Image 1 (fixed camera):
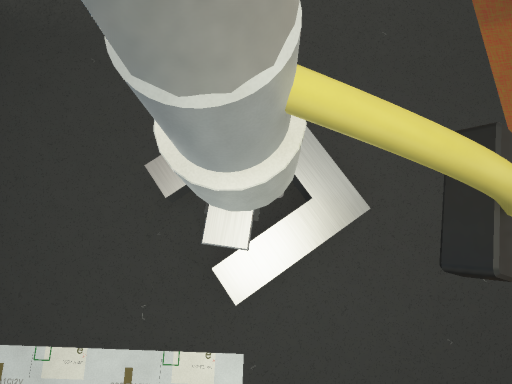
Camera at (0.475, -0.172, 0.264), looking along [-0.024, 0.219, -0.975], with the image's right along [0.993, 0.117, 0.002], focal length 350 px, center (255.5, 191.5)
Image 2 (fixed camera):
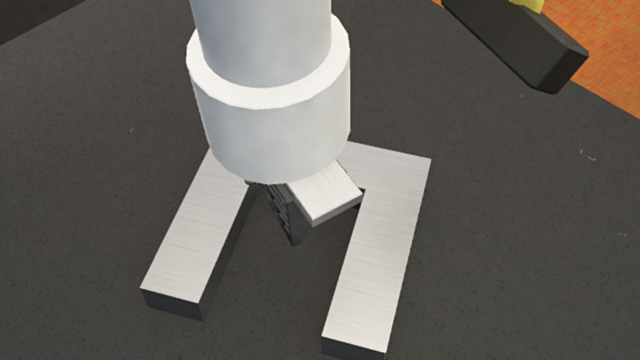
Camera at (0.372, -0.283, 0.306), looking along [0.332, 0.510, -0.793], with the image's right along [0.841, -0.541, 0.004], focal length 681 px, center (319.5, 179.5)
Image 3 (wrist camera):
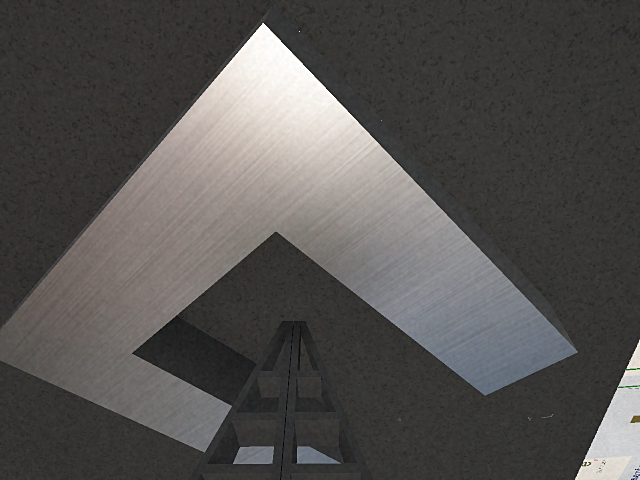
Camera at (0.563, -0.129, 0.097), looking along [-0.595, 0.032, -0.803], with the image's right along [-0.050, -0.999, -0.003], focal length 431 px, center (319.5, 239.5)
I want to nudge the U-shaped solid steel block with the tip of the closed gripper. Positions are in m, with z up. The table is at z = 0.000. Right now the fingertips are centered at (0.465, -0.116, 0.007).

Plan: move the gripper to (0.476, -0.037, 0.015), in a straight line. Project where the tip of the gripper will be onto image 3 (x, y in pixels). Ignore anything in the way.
(8, 328)

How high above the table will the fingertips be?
0.015 m

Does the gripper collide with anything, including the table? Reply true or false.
true
